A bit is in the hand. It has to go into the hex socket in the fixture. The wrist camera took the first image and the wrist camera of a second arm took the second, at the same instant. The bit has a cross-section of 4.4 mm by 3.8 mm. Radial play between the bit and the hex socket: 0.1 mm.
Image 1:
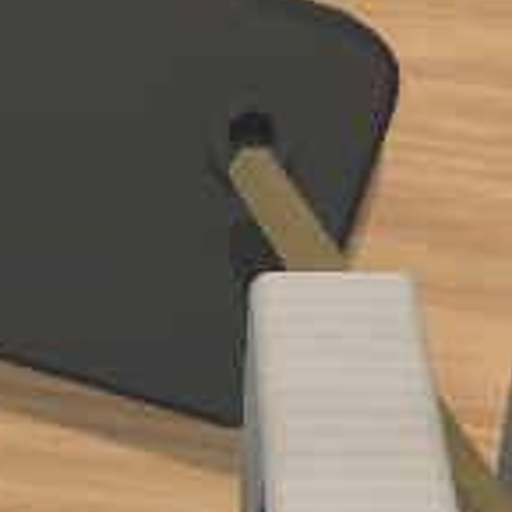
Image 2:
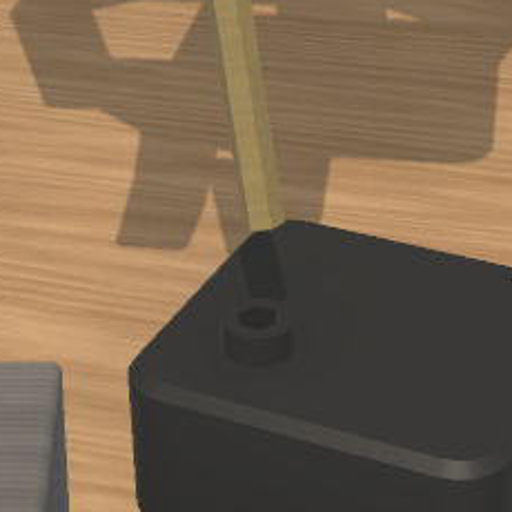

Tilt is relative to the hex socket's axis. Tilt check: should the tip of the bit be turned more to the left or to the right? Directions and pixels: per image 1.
right

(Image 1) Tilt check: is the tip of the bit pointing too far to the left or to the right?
left

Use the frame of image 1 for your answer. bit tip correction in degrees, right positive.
10

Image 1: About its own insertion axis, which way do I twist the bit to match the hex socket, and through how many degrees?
Clockwise, through 17 degrees.

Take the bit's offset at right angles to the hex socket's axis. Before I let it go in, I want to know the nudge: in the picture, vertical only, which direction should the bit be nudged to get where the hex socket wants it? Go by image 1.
Up

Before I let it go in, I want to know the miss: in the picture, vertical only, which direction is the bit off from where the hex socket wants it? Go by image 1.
Down

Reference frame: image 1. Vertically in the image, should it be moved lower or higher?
Higher

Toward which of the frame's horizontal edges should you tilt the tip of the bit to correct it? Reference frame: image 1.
Toward the bottom edge
